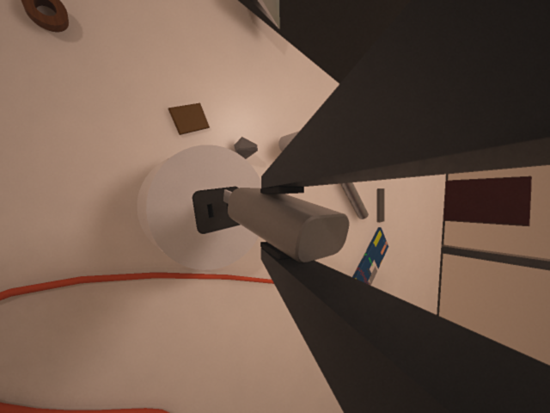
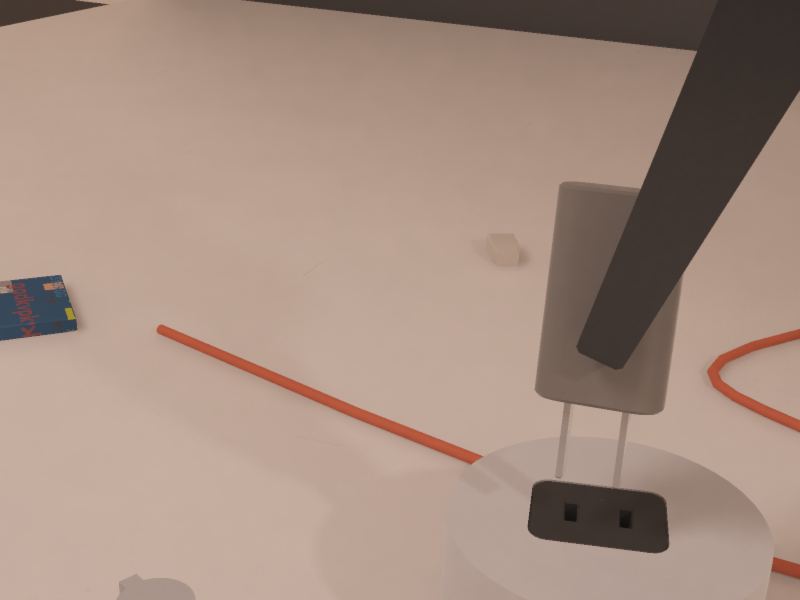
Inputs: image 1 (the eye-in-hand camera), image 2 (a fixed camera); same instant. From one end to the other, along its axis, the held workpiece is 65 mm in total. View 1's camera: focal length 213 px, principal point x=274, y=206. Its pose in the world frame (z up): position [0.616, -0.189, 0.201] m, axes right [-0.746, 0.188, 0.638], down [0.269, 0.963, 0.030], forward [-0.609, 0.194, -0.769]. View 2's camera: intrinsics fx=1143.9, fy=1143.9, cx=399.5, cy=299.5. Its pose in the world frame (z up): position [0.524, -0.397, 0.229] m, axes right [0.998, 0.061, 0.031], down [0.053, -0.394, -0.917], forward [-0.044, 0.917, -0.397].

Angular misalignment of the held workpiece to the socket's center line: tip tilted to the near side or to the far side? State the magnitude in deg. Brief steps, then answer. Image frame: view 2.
If it were straight, the held workpiece would be seen about 59° from end-on
It's seen about 72° from end-on
Its tail end leans 72 - 59 = 13° to the far side, so its tip points to the near side
Final answer: 13° to the near side
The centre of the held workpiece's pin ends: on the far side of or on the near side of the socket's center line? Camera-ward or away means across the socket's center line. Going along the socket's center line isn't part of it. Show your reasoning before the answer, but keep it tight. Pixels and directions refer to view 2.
View 2: tip at x=588, y=479, socket at x=598, y=514
View 1: tip at x=234, y=195, socket at x=220, y=209
Let g be the gap along the axis, d the offset away from view 2's camera, and s the offset to the right in view 2
s ≈ -3.1 mm
In view 2 it looks 7.2 mm out along the axis: 0.84 g + 0.55 d = 7.2
In view 1 it looks -8.5 mm across the axis (down is positive): 0.98 d + 0.21 s = -8.5
Solving: g = 13.8 mm, d = -8.0 mm
Final answer: Near side
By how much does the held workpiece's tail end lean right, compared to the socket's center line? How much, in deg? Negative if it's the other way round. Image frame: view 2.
1
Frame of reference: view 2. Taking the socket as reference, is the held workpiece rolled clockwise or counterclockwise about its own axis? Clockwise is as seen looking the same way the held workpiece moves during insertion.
Clockwise
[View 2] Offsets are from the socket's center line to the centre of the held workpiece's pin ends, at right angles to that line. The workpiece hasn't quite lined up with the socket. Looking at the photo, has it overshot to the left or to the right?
It has overshot to the left.
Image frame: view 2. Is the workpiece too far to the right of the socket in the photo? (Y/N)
N
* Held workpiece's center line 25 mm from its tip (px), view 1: x=259, y=207
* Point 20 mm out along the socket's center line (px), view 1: x=236, y=210
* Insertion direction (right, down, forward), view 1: [-0.64, -0.03, 0.77]
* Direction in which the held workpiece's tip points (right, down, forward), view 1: [-0.63, -0.26, 0.73]
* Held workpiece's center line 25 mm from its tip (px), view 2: x=602, y=371
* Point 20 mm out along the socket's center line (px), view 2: x=607, y=440
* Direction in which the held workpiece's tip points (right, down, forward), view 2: [-0.10, 0.98, 0.18]
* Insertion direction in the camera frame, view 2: [-0.03, 0.92, 0.40]
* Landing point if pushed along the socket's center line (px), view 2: x=582, y=531
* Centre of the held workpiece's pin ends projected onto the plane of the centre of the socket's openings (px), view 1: x=223, y=195
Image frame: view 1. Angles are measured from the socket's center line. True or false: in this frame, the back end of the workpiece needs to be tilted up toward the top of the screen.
True
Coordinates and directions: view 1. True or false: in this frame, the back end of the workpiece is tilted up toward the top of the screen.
False
